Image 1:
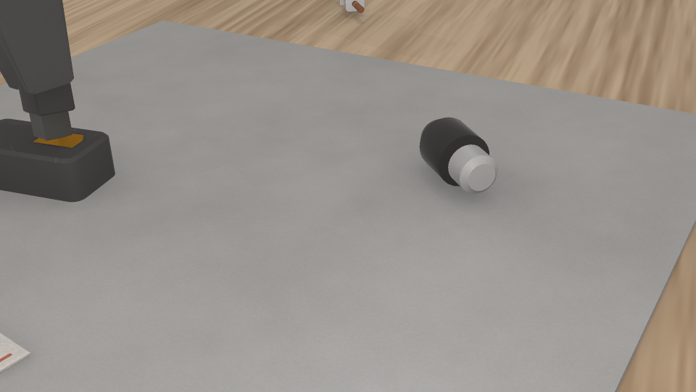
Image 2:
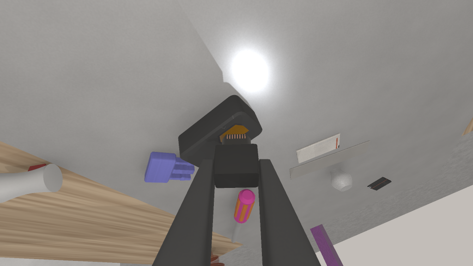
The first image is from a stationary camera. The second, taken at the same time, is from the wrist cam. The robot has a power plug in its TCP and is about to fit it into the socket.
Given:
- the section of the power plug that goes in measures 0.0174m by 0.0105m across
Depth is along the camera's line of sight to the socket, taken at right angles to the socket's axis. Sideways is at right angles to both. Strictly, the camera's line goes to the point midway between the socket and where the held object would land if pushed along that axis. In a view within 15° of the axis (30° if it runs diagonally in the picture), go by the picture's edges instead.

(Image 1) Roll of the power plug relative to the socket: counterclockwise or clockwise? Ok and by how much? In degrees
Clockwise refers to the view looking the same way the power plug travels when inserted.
35° clockwise
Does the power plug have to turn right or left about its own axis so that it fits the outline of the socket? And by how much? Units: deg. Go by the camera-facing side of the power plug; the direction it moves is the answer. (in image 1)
35° right
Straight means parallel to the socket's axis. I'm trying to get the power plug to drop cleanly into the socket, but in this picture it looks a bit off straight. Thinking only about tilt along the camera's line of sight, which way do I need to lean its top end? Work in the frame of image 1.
Toward the camera
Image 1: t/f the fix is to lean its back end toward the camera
true
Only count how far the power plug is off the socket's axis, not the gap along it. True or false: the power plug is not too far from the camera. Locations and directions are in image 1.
True
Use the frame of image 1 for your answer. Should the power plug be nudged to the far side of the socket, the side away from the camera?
Yes
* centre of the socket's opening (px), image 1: (61, 138)
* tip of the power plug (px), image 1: (54, 135)
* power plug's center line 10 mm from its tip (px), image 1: (48, 109)
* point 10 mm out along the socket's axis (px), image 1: (56, 114)
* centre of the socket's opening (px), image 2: (232, 134)
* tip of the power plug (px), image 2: (236, 140)
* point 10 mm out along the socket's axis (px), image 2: (236, 146)
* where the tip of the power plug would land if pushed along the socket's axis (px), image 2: (235, 136)
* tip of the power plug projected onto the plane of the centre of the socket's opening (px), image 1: (55, 142)
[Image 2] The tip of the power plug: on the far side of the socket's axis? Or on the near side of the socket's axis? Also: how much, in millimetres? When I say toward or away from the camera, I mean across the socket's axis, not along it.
2.9 mm to the far side
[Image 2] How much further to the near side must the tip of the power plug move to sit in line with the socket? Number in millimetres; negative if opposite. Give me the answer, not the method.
2.9
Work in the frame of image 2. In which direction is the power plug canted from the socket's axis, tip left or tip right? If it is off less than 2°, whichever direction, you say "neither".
right
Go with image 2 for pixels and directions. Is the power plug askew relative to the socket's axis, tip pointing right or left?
right
